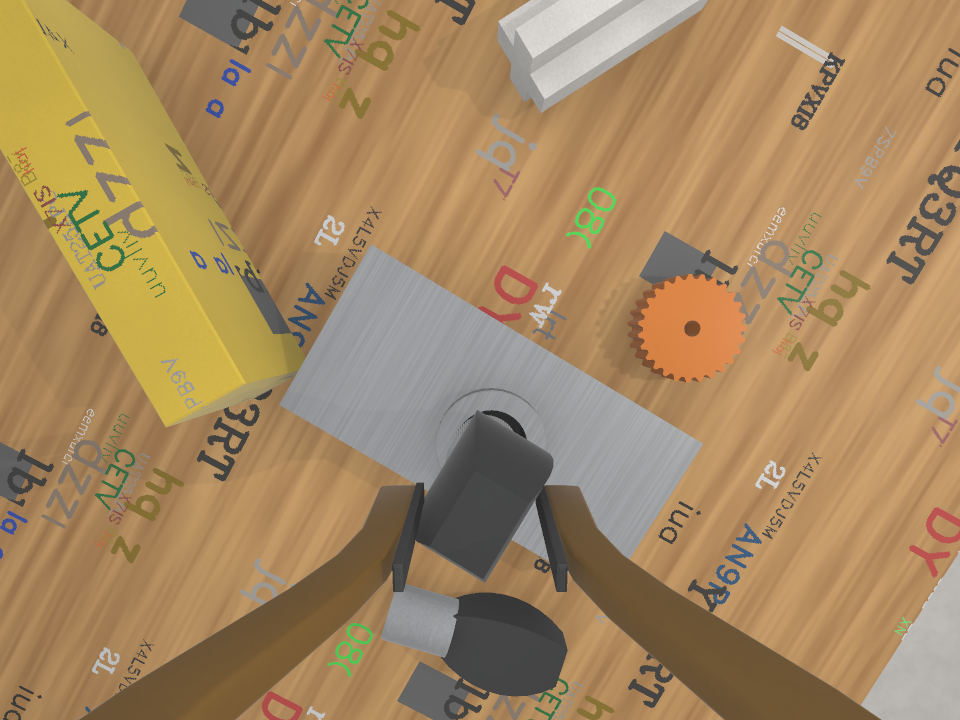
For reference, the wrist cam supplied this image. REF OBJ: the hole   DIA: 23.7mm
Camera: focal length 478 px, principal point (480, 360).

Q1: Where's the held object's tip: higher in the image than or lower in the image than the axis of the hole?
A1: Higher

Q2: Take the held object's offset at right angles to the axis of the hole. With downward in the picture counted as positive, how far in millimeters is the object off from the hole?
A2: -1.8 mm

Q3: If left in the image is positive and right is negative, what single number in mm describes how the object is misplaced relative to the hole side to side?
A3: +2.1 mm

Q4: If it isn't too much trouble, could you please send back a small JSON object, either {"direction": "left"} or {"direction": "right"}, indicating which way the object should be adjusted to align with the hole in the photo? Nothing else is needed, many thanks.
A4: {"direction": "right"}
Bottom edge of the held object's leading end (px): (485, 477)
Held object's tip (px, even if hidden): (485, 446)

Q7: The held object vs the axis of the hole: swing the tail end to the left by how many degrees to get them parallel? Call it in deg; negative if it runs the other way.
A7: -2

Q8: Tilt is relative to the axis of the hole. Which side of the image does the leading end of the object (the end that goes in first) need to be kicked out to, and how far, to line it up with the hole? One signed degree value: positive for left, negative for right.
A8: 2°
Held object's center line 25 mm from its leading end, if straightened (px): (486, 470)

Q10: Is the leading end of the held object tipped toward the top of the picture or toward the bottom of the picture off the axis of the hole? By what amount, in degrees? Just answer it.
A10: 4 deg down

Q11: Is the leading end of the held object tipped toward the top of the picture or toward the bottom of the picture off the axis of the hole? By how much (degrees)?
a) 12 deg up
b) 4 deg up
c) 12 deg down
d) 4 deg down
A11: d
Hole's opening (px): (491, 446)
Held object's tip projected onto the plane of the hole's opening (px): (485, 440)
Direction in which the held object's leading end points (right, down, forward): [0.03, -0.01, 1.00]

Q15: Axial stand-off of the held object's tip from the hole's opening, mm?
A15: Unclear from nearly end-on: probably 5 to 23 mm. A side view would help.
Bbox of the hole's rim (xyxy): [456, 411, 526, 480]
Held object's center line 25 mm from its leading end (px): (483, 464)
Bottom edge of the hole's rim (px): (491, 480)
